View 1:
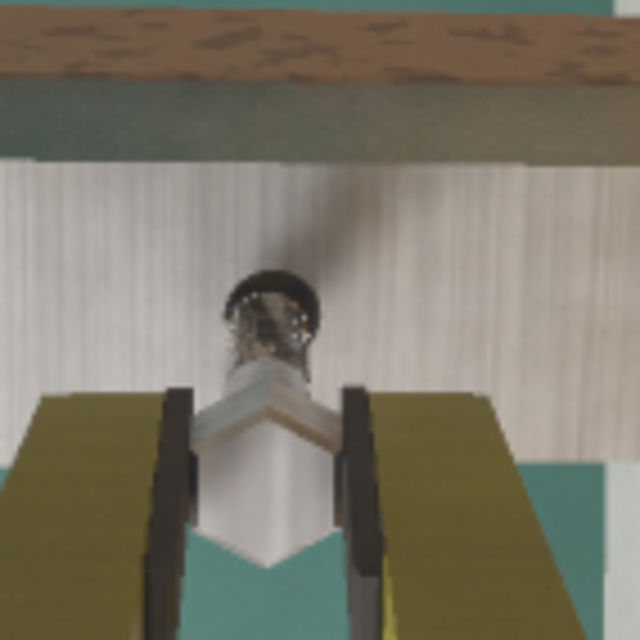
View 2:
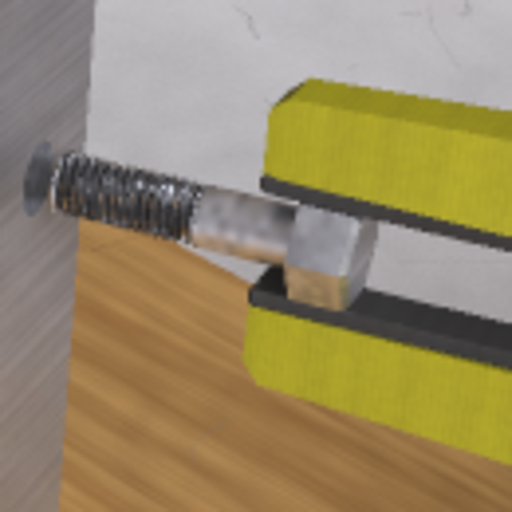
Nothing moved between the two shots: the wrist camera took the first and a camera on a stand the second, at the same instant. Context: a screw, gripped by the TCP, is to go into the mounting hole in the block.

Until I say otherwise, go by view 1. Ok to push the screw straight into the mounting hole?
Yes. It's lined up and straight, so guide it straight in.
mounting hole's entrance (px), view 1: (272, 315)
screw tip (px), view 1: (266, 328)
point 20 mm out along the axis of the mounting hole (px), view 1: (271, 442)
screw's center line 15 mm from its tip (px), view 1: (266, 423)
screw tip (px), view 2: (62, 181)
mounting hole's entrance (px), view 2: (38, 178)
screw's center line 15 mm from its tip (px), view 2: (248, 226)
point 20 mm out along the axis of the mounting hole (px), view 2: (286, 238)
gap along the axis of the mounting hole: 2.0 mm
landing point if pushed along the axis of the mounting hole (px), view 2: (37, 175)
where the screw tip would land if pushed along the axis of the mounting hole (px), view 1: (266, 317)
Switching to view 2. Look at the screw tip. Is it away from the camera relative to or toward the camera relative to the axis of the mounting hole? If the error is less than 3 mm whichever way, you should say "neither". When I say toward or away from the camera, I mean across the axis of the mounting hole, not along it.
neither
